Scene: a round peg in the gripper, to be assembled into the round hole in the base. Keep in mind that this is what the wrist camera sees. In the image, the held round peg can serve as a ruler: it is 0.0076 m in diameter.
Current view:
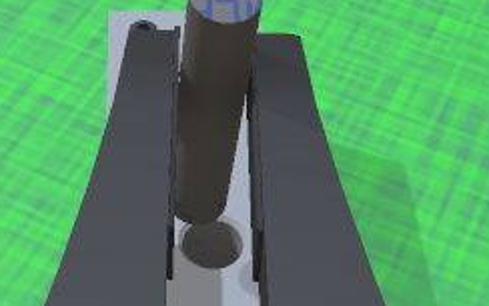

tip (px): (196, 198)
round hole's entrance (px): (213, 241)
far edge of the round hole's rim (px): (214, 217)
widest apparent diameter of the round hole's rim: 61 px
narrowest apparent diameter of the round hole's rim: 49 px
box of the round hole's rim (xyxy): [182, 217, 243, 265]
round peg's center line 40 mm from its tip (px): (223, 7)
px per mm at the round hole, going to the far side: 6.1
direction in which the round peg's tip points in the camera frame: [-0.06, 0.64, 0.76]
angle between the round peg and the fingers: 75°
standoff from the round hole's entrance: 9.1 mm
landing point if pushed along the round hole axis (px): (194, 243)
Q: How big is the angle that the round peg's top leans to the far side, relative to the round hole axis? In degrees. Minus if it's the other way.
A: -11
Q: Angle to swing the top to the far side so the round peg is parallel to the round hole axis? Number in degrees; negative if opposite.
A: 11
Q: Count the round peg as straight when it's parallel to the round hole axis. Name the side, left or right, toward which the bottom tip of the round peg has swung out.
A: left
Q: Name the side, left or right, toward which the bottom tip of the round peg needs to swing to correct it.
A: right
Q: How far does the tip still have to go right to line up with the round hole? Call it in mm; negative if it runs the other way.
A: 2.5
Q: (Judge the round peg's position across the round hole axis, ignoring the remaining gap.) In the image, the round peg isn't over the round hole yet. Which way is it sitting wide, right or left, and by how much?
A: Left, 2.5 mm
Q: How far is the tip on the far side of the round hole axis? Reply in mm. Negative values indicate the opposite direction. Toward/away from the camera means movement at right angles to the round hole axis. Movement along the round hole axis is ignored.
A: -0.6
